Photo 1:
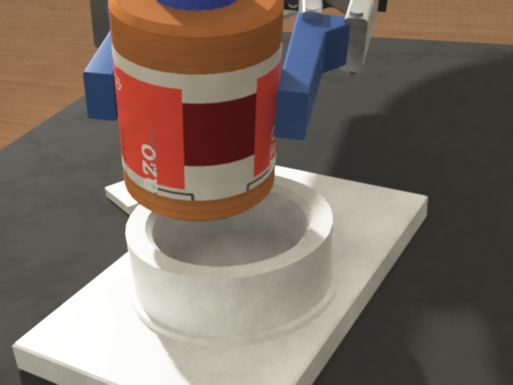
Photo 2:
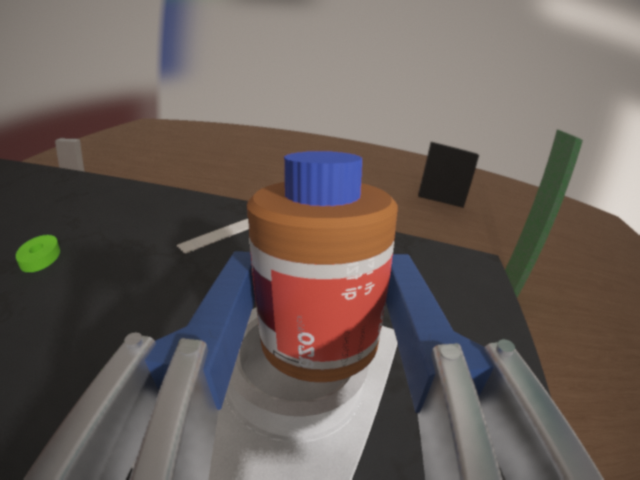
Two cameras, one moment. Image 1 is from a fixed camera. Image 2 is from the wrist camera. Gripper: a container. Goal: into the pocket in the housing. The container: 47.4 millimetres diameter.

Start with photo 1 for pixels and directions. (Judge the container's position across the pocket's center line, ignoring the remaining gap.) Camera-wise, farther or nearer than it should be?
Farther

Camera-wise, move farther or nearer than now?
Nearer

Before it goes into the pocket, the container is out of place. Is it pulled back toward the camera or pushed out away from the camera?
Pushed out

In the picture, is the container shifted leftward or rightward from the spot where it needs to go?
It's shifted leftward.

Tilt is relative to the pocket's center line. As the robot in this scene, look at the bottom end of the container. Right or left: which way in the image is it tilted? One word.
left

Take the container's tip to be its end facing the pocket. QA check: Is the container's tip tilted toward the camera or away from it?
The tip is tilted 8° away from the camera.
